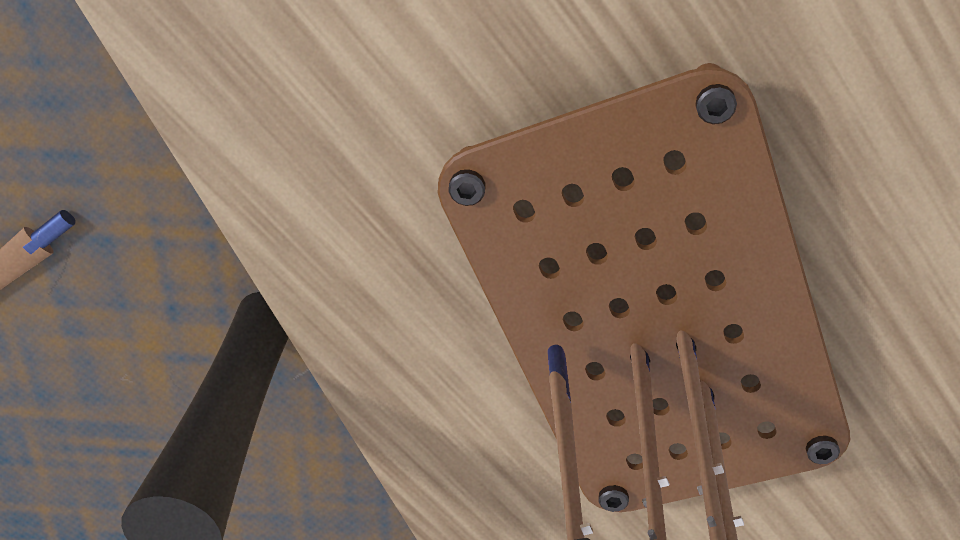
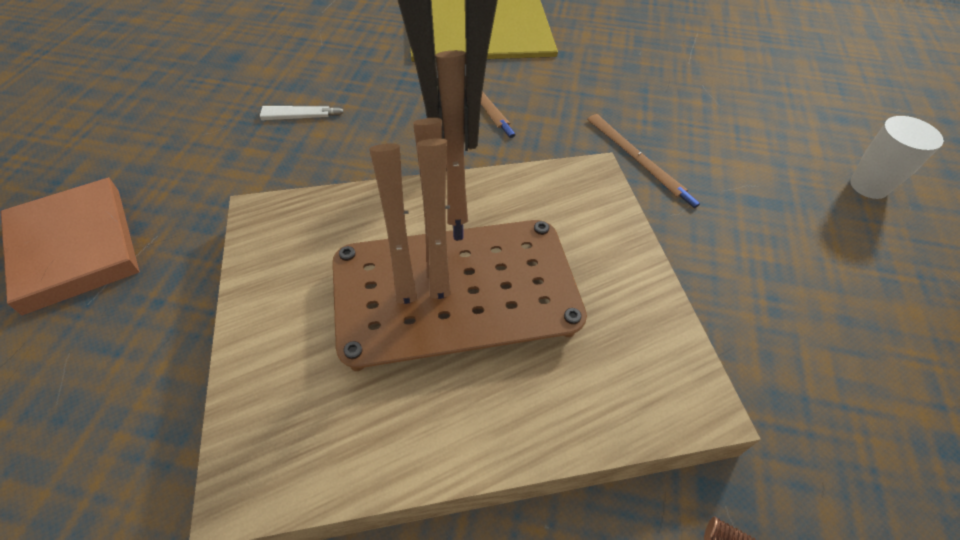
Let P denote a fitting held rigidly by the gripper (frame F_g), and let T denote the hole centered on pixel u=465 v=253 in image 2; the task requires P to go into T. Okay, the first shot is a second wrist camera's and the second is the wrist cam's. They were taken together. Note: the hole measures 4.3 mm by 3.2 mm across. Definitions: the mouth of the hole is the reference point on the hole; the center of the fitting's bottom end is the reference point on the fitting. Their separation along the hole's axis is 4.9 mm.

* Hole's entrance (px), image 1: [573, 321]
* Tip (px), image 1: [556, 352]
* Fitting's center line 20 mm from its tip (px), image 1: [565, 434]
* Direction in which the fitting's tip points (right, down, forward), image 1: [0.00, -0.55, 0.83]
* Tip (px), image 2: [458, 237]
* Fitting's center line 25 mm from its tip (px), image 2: [456, 191]
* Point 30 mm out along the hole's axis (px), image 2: [465, 194]
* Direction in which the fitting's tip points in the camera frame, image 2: [0.00, 0.55, 0.84]
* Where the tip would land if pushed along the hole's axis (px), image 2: [458, 246]
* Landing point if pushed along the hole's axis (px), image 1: [556, 335]

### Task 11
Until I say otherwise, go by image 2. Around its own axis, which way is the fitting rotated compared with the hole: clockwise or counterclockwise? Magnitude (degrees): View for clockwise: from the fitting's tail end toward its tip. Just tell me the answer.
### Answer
2° clockwise

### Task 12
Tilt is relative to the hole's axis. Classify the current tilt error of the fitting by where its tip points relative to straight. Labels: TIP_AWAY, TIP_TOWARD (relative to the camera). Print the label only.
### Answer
TIP_AWAY

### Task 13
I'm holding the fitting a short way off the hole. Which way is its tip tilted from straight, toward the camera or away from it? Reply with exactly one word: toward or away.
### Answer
away

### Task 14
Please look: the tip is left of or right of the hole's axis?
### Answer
Left

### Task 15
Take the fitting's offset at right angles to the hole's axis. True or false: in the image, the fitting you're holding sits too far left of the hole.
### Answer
True

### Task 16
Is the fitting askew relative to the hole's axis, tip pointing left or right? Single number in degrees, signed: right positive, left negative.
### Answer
1

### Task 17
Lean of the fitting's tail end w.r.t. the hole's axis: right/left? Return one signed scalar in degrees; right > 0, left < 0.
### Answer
-1

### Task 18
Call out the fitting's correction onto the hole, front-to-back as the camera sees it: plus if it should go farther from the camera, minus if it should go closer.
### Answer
-3 mm

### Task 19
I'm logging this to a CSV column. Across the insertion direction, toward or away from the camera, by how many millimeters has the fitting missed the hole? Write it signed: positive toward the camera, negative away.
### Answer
-3

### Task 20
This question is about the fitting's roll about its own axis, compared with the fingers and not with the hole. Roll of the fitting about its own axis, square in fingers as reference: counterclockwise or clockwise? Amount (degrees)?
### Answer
6° counterclockwise

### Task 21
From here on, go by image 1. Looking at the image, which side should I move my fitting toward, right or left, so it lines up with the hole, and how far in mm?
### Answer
Right, 3 mm

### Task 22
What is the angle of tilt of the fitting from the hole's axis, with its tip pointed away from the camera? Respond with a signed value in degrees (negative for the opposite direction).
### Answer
0

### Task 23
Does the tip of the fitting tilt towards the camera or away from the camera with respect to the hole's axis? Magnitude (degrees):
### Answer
0°
